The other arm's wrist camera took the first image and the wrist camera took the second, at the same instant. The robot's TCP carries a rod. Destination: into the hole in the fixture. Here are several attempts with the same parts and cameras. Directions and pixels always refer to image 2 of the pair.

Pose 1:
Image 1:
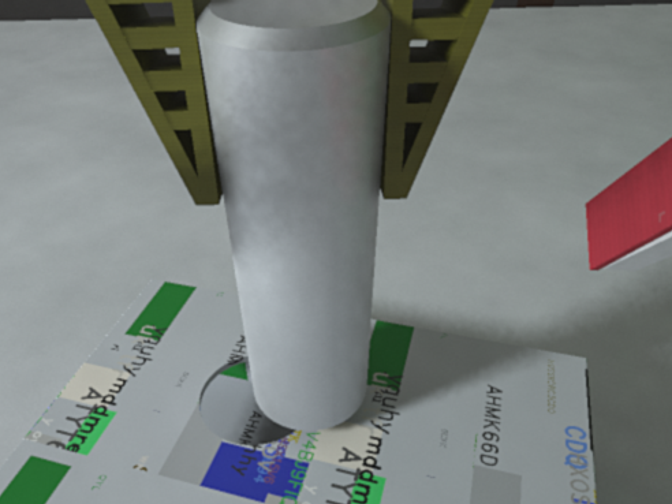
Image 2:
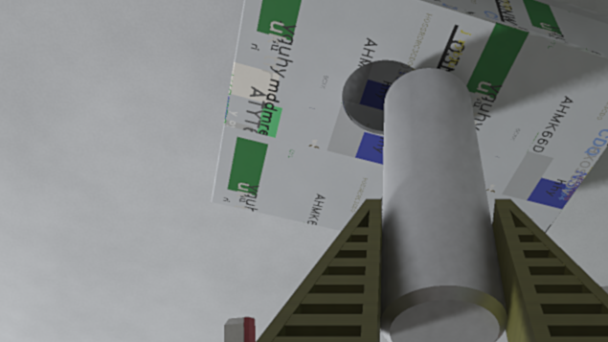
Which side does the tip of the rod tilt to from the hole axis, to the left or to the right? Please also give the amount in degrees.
0°

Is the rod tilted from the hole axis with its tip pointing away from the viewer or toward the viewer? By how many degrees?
Toward, 1°

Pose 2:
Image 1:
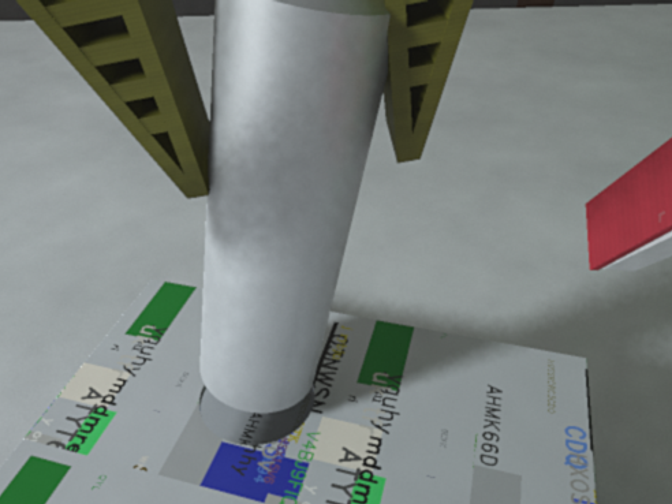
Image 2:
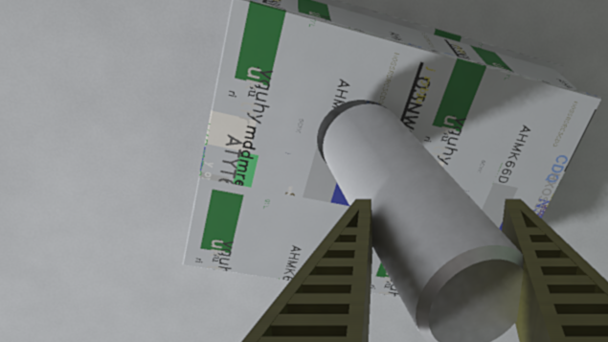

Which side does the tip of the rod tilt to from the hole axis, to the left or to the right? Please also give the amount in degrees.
Left, 11°

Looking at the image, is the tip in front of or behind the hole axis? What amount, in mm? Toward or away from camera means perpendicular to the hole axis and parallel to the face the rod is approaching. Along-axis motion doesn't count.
In front, 2.0 mm

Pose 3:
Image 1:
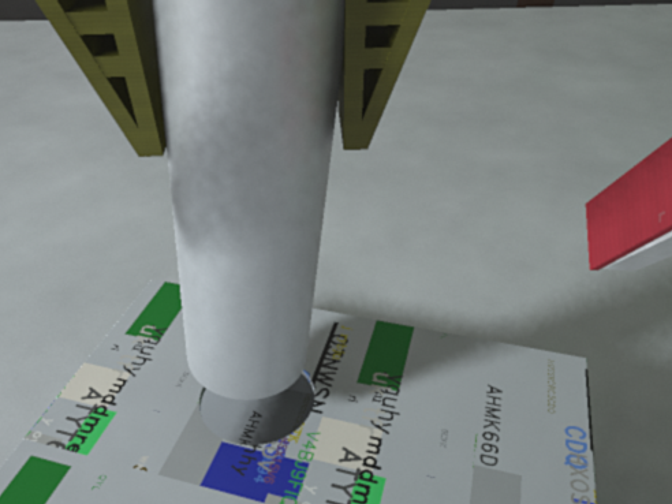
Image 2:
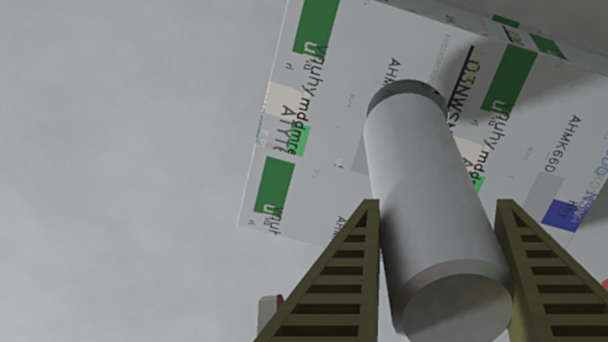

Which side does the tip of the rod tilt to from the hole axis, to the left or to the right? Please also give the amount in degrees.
Left, 7°

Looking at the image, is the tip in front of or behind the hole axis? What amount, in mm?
In front, 1.6 mm

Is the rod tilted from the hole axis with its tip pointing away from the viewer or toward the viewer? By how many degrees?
Toward, 1°

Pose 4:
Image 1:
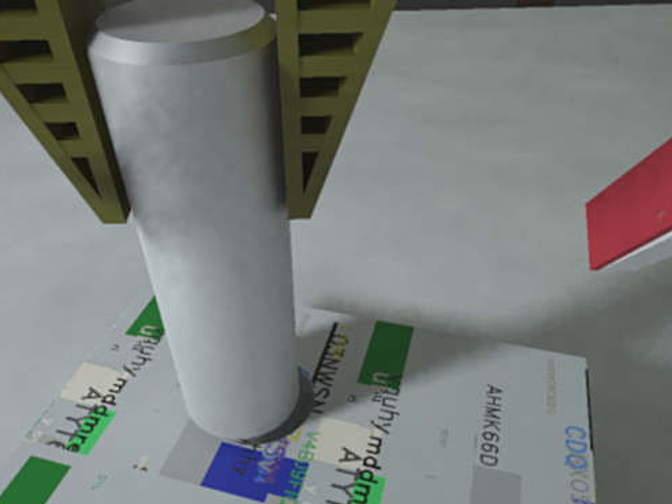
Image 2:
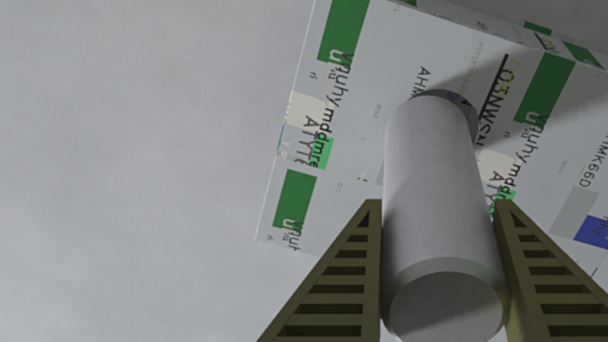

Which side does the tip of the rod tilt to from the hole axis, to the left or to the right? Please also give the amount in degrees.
0°

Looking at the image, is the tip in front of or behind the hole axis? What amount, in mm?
Behind, 0.1 mm

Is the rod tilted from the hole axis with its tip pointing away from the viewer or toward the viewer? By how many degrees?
Toward, 1°
